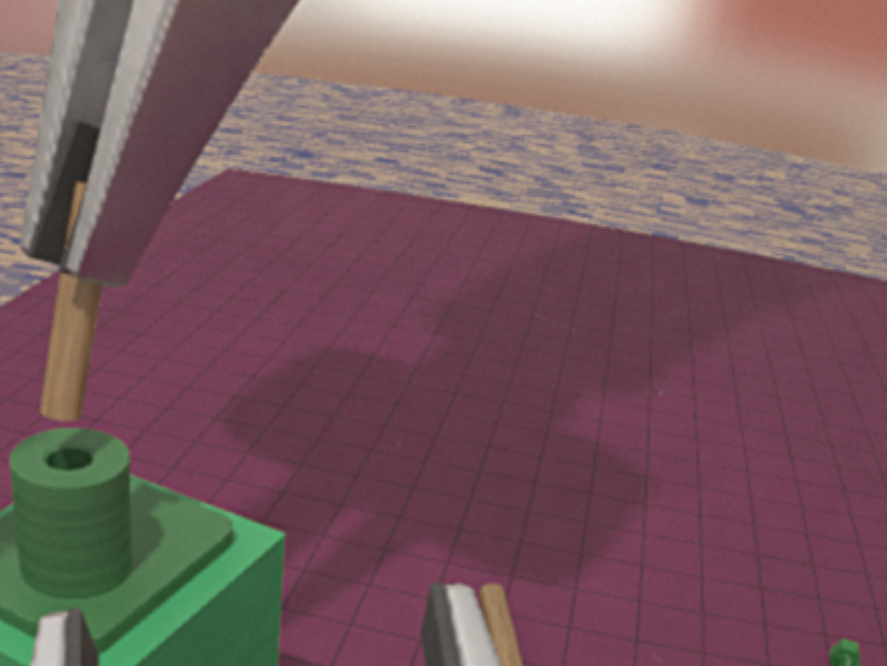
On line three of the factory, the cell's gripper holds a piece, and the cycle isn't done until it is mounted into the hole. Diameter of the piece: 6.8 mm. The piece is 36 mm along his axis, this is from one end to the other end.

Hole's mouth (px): (69, 456)
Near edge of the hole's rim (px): (70, 468)
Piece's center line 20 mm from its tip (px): (79, 291)
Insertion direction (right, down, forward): [-0.08, 0.90, 0.42]
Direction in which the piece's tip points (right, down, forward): [-0.21, 0.96, 0.20]

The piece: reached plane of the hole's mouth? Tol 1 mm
No
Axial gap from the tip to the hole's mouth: 8.4 mm
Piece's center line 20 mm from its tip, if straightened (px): (56, 296)
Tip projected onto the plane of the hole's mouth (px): (63, 460)

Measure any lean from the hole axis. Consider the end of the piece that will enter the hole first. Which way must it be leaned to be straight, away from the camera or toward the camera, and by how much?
Away from the camera, 11°

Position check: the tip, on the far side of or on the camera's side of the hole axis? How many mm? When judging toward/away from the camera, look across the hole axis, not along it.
Camera's side, 1.1 mm

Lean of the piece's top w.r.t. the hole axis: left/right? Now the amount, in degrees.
Right, 11°

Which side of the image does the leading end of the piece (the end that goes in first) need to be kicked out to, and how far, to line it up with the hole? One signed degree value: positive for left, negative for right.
-11°
